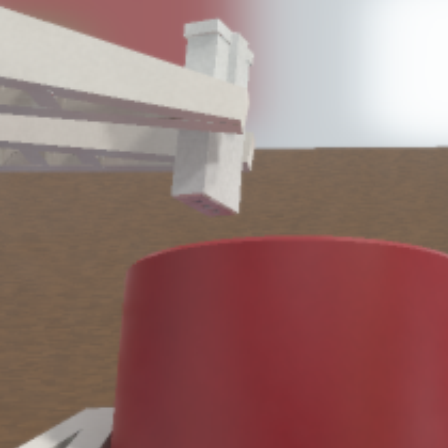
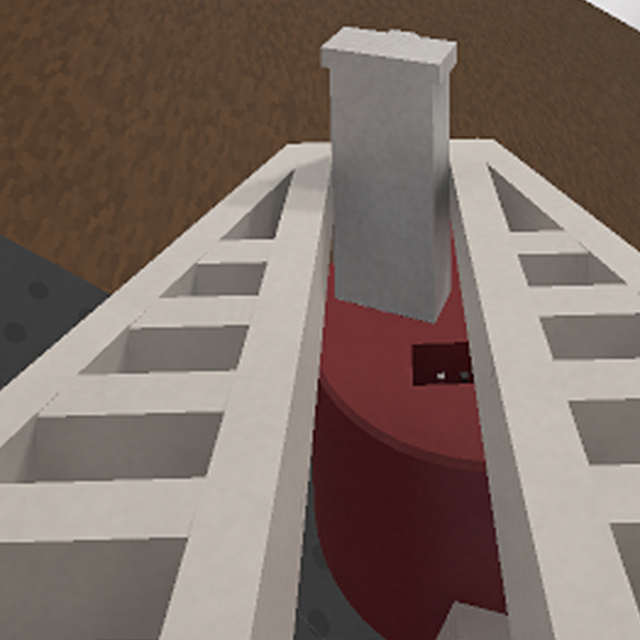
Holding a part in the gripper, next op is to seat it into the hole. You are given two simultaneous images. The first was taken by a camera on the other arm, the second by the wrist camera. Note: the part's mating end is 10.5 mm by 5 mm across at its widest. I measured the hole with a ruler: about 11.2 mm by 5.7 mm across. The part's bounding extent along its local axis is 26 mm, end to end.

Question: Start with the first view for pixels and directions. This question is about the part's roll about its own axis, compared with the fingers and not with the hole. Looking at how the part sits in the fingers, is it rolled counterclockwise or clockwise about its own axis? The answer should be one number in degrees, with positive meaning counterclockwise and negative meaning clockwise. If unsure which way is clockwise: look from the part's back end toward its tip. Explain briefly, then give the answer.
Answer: Across its tip, its midline runs from (190,207) to (221,205)
Square in the fingers, that would run from (187,205) to (223,207)
So it's rolled about 22° clockwise
Answer: -22

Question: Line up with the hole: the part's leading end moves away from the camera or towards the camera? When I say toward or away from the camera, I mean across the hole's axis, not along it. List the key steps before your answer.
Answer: The first view: tip at (205,206), hole at (235,282)
The second view: tip at (393,297), hole at (464,362)
Let g be the gap along the axis, d the offset away from the first view's camera, and s the offset to the right in the first view
s ≈ -4.2 mm
In the first view it looks 10.3 mm out along the axis: 0.98 g - 0.2 d = 10.3
In the second view it looks -7.0 mm across the axis (right is positive): -0.98 d - 0.18 s = -7.0
Solving: g = 12.1 mm, d = 7.9 mm
Answer: towards

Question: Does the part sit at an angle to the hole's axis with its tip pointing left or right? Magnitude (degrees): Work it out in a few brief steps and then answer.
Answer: Tip at (205,206)
20 mm back along its center line: (217,76)
If it were straight, that would be at (212,77)
The difference has a component of 5.1 px right
At about 6.72 px/mm, that's 5.1 / 6.72 = 0.8 mm
Its back end leans asin(0.8 / 20) = 2° that way, so its tip points left
Answer: left, 2°

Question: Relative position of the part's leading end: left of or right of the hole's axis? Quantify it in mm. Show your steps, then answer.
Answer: Tip at (205,206), hole at (235,282)
Gap along the axis ≈ 12.0 mm
Pushed straight in, it lands at (201,293)
Its miss has a component of 33.0 px left
Scale that way ≈ 7.77 px/mm
Offset = 33.0 / 7.77 = 4.2 mm
Answer: left, 4.2 mm

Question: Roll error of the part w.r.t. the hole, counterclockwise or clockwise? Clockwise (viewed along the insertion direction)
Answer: clockwise

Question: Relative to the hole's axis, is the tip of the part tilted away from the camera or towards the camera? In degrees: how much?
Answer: away, 1°

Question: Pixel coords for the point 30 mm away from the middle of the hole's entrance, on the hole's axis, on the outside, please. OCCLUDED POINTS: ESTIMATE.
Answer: (241,67)

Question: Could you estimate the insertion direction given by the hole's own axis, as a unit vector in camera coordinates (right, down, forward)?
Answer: [0.00, 0.92, -0.40]

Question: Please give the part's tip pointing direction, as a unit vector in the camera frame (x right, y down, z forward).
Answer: [-0.04, 0.92, -0.39]

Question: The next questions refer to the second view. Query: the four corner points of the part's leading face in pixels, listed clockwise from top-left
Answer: (355,270), (450,293), (434,326), (334,300)

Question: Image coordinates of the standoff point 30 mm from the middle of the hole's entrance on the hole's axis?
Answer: (458,101)

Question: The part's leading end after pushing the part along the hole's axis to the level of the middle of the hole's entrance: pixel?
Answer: (396,403)

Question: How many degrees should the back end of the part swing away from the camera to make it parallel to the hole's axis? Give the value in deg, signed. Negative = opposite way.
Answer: -2
